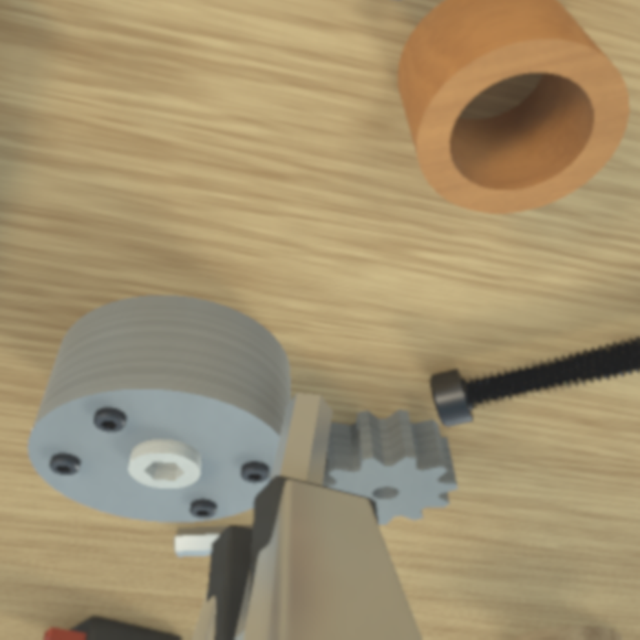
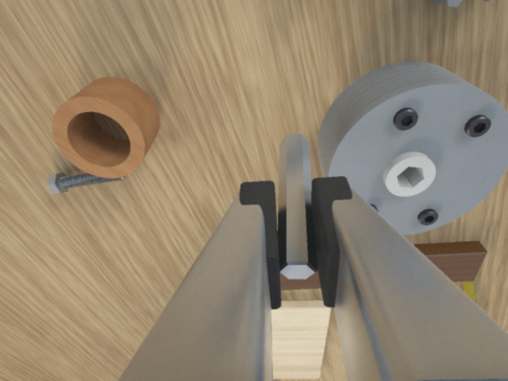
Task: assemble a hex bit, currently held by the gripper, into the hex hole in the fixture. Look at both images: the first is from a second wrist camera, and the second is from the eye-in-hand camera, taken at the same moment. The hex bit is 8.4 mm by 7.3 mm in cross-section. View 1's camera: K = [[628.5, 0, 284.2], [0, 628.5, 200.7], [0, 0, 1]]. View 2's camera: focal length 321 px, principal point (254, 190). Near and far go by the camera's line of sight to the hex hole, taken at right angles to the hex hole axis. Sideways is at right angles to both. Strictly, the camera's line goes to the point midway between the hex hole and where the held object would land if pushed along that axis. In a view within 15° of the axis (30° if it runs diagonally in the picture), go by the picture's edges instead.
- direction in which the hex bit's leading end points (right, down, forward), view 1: [0.17, -0.49, 0.86]
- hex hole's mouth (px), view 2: (410, 177)
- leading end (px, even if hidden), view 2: (294, 142)
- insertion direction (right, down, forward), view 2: [0.01, -0.59, 0.81]
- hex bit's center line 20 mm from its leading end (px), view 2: (295, 196)
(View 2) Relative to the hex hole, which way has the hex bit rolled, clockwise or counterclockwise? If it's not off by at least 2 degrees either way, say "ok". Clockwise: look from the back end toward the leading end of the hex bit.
counterclockwise
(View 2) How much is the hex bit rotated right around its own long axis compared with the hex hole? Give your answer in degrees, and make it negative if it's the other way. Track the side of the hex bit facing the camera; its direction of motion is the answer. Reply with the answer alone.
-11
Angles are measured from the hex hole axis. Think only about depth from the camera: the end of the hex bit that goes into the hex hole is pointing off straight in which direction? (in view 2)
Toward the camera
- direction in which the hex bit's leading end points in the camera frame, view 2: [0.07, -0.76, 0.65]
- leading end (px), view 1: (309, 406)
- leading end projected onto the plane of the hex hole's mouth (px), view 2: (293, 141)
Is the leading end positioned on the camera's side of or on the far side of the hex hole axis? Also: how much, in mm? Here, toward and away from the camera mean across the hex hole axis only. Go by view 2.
30 mm to the camera's side
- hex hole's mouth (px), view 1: (164, 471)
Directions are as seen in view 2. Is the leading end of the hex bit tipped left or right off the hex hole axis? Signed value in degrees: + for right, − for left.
10
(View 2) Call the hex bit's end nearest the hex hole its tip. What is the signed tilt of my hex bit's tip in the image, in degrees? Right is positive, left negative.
10°
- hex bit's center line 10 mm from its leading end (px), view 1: (301, 452)
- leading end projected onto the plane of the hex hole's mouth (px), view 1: (309, 401)
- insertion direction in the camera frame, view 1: [0.00, -0.64, 0.77]
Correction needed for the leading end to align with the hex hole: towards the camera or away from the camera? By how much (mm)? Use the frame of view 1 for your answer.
28 mm away
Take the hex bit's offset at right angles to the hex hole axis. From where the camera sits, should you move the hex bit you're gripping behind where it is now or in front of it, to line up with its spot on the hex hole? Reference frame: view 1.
Behind
